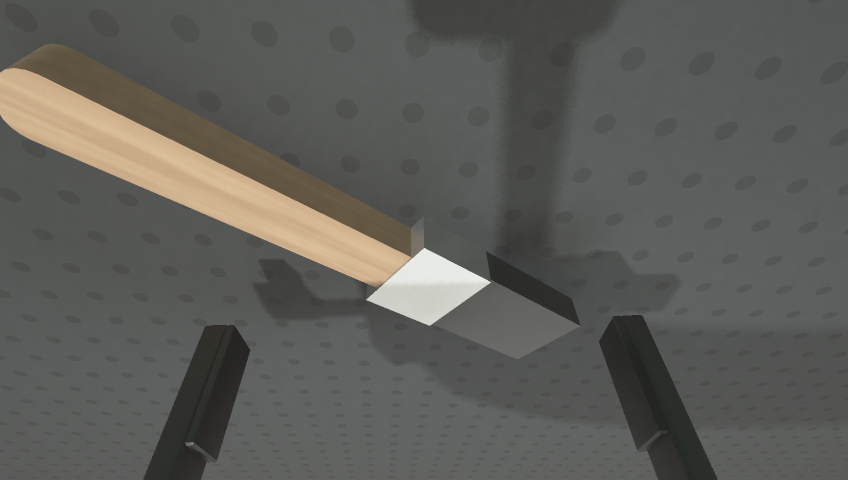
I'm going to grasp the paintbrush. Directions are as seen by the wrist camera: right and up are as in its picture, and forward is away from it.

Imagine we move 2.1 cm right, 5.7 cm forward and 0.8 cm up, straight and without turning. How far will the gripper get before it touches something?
About 4.3 cm

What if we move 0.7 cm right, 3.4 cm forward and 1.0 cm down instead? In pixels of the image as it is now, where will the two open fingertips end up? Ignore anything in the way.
(303, 341) and (581, 334)

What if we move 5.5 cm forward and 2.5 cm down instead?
(302, 367) and (545, 361)
